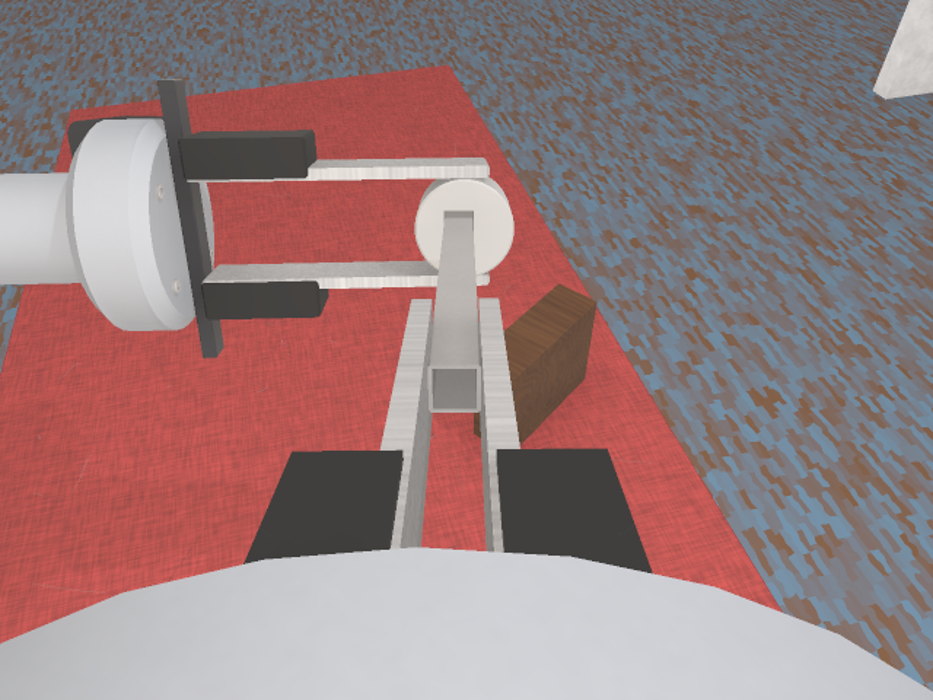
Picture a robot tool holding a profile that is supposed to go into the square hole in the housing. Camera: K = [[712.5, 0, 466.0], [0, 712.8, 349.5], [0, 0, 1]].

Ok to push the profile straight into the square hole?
Yes. It's lined up and straight, so push it straight in.
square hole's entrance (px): (458, 225)
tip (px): (458, 232)
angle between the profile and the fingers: 0°
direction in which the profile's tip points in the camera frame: [0.00, -0.39, 0.92]

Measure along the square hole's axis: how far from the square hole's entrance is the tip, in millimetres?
Can't tell exactly from nearly end-on: roughly 4 to 31 mm. A side view would settle it.
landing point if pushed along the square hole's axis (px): (458, 225)
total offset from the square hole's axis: 0.0 mm
